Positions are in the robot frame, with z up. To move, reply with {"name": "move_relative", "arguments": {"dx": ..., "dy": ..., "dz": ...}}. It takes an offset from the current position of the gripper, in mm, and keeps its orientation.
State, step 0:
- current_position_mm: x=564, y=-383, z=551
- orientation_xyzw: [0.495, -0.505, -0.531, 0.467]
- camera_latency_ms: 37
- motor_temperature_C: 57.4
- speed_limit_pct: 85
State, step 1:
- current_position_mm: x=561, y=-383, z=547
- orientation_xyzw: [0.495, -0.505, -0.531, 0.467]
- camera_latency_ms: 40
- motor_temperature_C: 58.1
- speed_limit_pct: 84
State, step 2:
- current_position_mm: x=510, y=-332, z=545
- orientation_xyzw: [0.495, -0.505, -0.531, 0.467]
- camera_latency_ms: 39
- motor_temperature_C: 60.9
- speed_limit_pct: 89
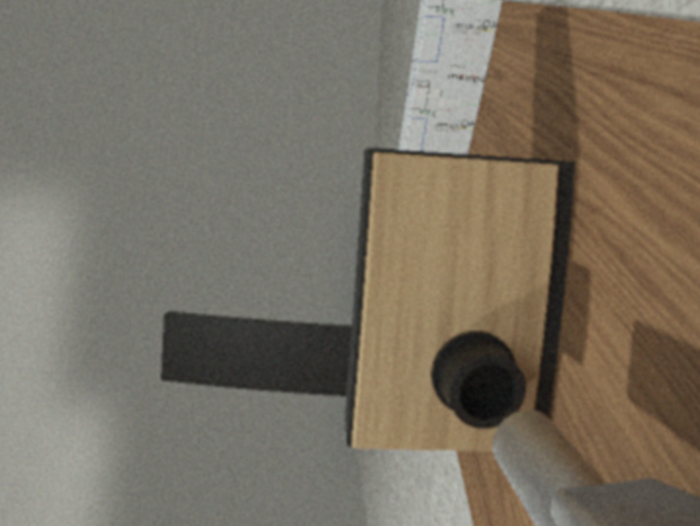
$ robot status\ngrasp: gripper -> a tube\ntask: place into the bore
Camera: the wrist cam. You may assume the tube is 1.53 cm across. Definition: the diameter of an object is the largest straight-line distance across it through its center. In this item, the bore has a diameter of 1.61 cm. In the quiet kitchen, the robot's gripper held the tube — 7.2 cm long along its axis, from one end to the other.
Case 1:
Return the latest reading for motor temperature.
60.9 C

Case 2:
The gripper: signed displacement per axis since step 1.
x=-51, y=51, z=-2

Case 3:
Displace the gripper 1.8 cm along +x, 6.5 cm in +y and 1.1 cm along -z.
{"name": "move_relative", "arguments": {"dx": 18, "dy": 65, "dz": -11}}
